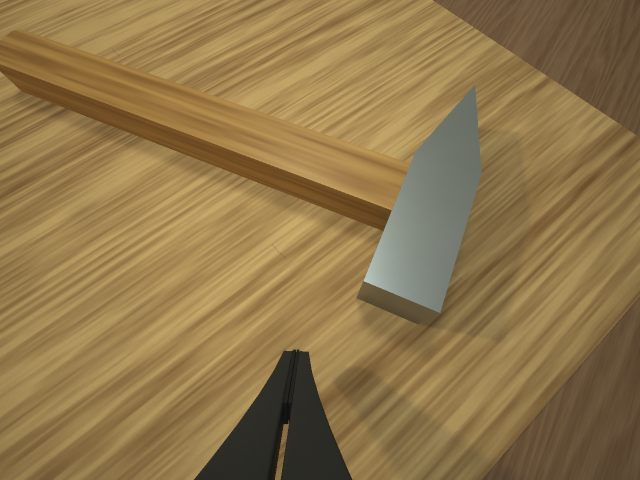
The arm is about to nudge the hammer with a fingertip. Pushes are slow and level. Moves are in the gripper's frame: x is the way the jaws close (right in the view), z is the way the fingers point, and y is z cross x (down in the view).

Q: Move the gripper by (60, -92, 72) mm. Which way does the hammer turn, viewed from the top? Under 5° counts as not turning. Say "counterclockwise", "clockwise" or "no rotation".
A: clockwise
